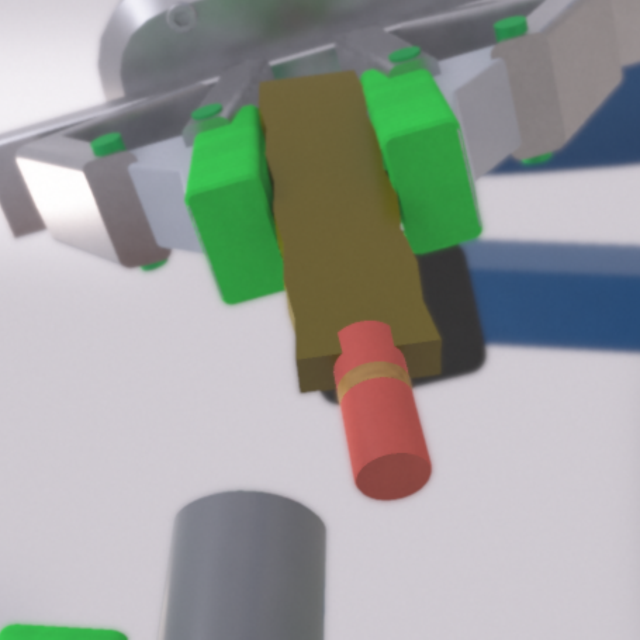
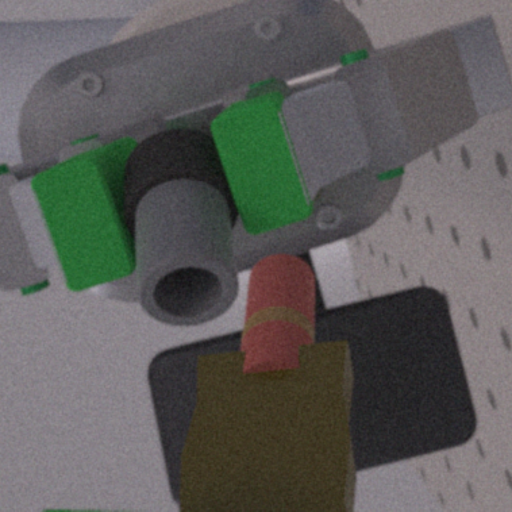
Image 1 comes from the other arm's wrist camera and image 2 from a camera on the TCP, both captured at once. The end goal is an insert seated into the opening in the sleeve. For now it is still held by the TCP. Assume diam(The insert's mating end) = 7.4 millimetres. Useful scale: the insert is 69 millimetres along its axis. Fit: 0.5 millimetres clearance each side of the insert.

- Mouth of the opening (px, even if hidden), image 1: [250, 526]
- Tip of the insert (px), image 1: [393, 477]
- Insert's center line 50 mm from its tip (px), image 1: [324, 164]
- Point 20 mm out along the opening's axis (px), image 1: [266, 330]
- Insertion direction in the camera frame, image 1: [-0.03, 0.72, -0.69]
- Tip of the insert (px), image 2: [282, 278]
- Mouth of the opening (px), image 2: [188, 293]
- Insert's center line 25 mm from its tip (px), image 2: [270, 456]
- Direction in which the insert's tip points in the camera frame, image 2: [-0.02, -0.49, 0.87]
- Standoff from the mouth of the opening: 8.7 mm
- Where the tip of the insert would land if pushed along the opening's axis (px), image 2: [272, 228]
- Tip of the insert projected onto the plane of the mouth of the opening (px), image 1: [396, 568]

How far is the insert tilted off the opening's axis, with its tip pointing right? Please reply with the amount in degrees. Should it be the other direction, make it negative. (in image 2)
+9.7

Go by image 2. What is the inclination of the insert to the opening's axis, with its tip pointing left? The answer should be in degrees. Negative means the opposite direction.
-9.7

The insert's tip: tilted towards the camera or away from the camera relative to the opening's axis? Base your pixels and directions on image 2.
Away

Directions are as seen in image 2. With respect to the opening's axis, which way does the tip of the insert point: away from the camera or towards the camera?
Away

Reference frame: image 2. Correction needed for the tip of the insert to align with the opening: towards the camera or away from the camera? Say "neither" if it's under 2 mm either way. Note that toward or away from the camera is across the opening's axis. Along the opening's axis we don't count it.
Away

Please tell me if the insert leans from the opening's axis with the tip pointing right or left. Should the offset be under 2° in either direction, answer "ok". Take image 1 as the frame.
Right

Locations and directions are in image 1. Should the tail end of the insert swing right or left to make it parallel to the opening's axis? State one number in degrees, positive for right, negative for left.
+8.7
